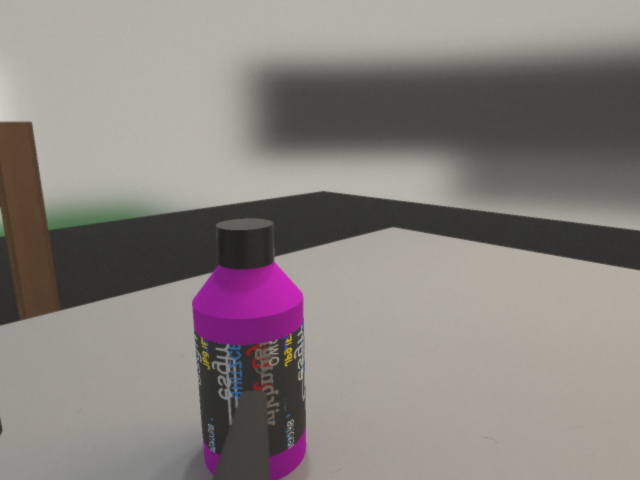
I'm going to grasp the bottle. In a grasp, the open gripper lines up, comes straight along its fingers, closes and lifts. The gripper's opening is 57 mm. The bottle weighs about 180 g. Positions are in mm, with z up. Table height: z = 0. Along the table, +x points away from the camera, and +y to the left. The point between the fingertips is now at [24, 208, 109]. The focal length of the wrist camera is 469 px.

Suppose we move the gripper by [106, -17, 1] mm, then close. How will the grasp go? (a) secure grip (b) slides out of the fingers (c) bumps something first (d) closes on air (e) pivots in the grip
d
